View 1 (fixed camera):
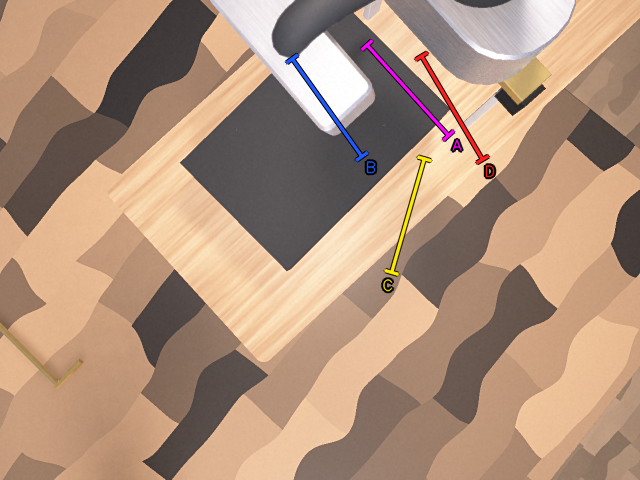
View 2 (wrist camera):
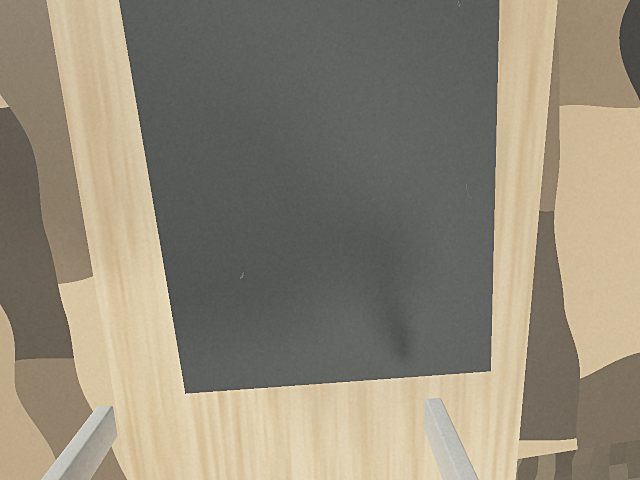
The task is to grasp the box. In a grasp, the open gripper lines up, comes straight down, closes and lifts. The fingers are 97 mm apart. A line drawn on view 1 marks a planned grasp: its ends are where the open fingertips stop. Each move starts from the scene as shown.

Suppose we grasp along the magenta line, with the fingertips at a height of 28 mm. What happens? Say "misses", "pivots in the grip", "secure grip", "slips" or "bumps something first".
bumps something first

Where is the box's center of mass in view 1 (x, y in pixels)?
(315, 143)

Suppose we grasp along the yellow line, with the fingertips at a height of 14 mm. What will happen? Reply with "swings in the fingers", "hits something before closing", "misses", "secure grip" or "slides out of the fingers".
misses
